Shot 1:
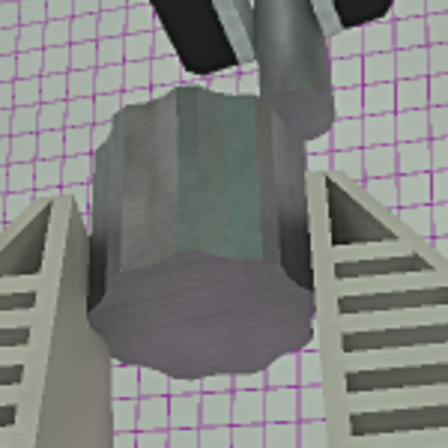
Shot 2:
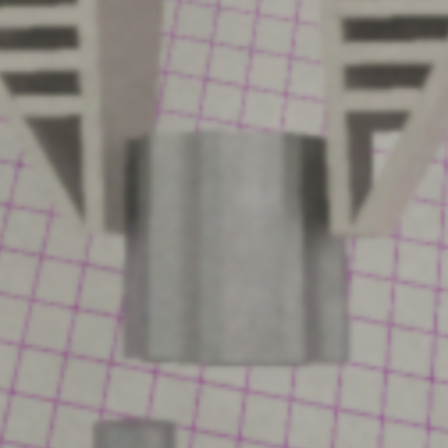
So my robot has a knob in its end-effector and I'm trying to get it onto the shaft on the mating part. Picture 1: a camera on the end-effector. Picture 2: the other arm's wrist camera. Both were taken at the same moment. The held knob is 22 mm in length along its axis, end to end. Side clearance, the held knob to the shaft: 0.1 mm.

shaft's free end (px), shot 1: [298, 116]
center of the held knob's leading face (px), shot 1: [202, 158]
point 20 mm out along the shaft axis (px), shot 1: [311, 249]
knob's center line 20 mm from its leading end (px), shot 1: [205, 305]
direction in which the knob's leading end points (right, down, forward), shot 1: [-0.09, -0.82, 0.56]
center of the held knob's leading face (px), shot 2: [237, 360]
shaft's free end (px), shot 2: [134, 423]
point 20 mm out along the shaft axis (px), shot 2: [135, 221]
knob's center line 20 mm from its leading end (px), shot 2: [236, 158]
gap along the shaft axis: 0.0064 m
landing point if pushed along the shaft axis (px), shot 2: [238, 428]
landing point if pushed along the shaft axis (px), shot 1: [201, 118]
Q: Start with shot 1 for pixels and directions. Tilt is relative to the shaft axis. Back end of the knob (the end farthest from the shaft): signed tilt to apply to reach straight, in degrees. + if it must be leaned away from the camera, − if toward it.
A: -2°
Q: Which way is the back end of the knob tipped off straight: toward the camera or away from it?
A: The back end is tipped away from the camera.
